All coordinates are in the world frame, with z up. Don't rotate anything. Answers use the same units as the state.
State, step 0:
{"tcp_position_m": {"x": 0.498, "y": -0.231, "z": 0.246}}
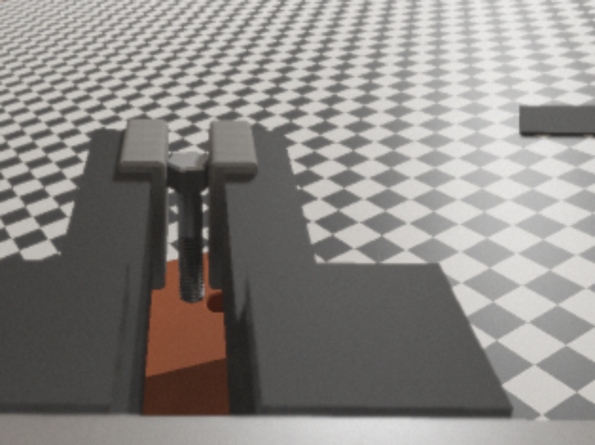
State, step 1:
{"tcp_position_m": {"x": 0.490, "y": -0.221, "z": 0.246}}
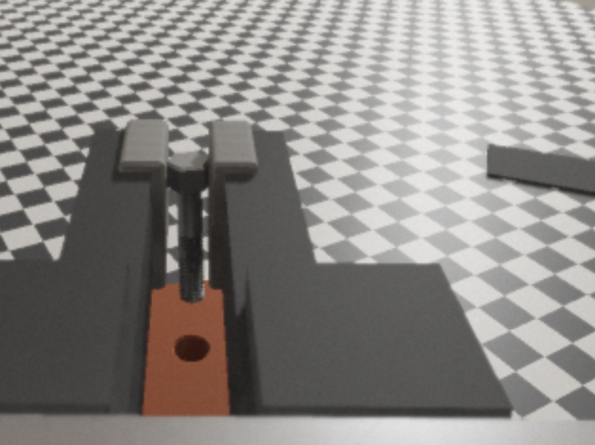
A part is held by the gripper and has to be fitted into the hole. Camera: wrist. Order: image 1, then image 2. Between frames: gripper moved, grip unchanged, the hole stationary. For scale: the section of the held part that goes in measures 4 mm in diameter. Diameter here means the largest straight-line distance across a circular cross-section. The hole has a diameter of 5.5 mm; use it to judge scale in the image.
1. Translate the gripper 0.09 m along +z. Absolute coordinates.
{"x": 0.490, "y": -0.221, "z": 0.336}
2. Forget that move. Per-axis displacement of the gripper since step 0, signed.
{"x": -0.008, "y": 0.010, "z": 0.000}
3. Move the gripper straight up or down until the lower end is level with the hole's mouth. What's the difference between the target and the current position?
{"x": 0.000, "y": 0.000, "z": -0.009}
